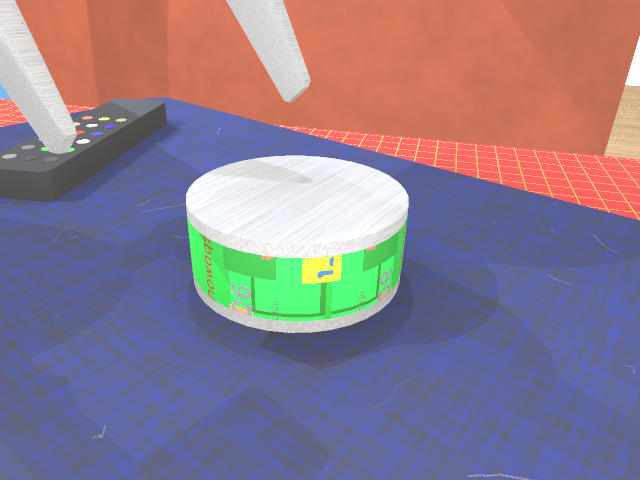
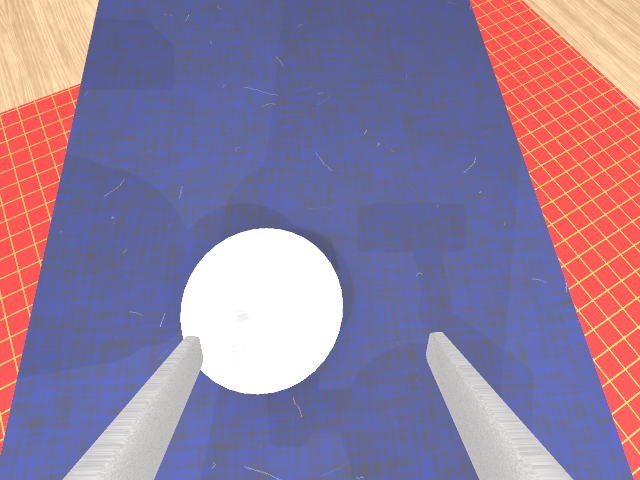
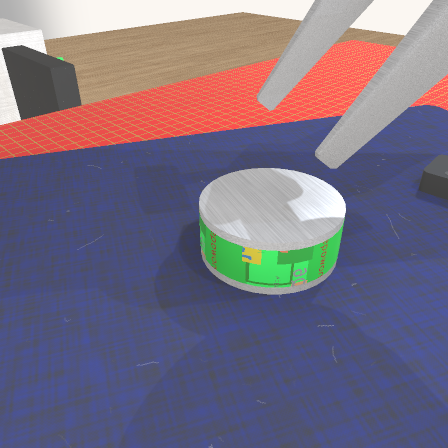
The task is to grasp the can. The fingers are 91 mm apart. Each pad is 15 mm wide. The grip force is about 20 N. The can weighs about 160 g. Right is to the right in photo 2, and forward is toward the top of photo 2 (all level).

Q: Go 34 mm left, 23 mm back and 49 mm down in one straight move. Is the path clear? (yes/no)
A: yes
